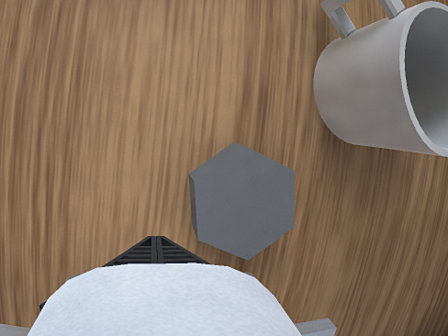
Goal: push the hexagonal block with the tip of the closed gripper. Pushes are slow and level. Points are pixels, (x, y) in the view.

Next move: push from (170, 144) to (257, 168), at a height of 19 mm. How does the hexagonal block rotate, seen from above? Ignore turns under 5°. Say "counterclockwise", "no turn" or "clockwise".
clockwise
